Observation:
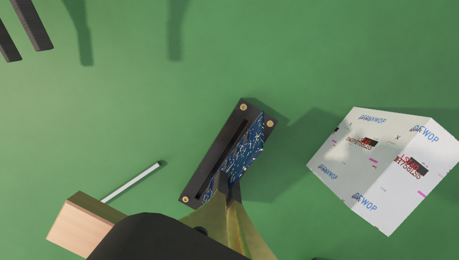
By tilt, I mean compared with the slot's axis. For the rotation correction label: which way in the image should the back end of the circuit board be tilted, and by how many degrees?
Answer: Right, 9°

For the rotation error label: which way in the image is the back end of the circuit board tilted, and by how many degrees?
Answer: Left, 9°

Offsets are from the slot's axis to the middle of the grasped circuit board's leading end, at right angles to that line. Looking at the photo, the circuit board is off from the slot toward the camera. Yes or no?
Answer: Yes

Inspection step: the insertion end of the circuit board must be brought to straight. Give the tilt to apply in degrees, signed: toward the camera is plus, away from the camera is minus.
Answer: -19°

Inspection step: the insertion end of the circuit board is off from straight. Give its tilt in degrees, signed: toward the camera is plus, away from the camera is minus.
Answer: 19°

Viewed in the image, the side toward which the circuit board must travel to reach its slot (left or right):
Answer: Left

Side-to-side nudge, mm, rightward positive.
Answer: -10.5 mm
